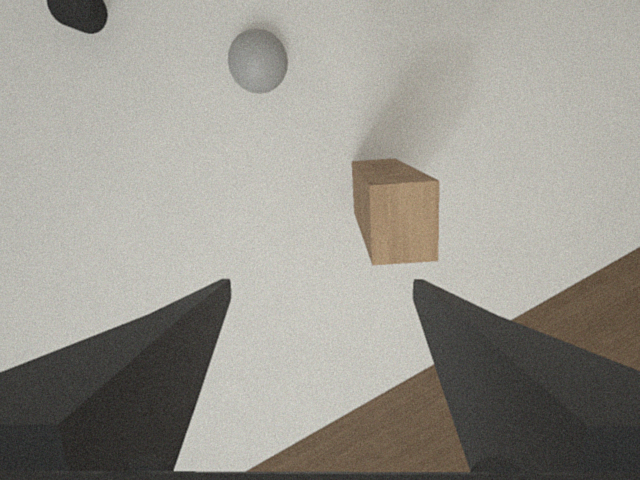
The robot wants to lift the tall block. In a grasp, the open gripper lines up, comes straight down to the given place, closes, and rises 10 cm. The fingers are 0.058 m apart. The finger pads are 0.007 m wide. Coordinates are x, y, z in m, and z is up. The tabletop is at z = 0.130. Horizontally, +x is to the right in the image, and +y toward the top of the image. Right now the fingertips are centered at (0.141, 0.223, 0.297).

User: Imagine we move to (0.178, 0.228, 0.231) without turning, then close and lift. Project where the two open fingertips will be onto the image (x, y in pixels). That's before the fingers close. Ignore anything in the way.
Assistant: (338, 223) and (461, 223)

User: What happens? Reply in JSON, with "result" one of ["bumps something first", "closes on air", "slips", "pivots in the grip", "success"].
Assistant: {"result": "success"}
